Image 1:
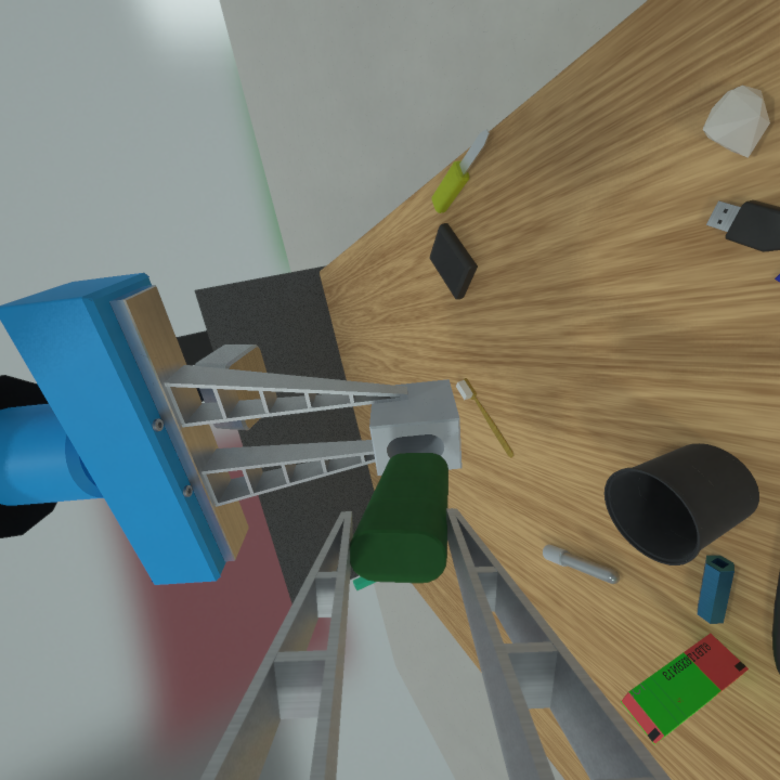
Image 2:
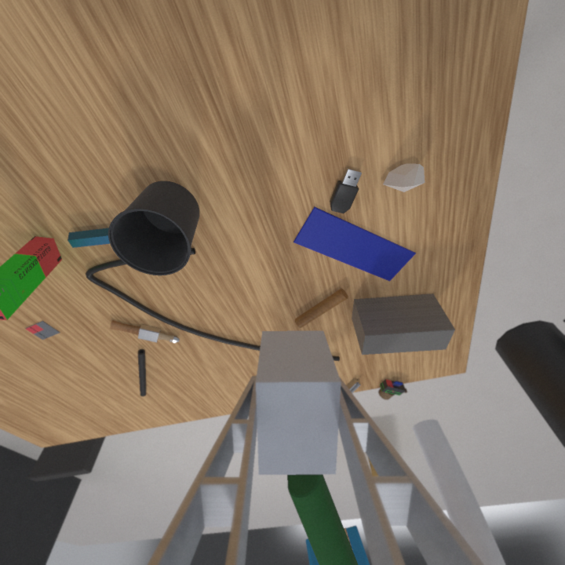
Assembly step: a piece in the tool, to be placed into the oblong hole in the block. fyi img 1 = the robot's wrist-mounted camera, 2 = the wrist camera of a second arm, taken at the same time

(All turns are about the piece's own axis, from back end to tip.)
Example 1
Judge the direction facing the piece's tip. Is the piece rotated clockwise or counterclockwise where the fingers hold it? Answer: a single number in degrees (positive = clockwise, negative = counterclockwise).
3
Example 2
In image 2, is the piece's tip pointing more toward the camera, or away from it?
Toward
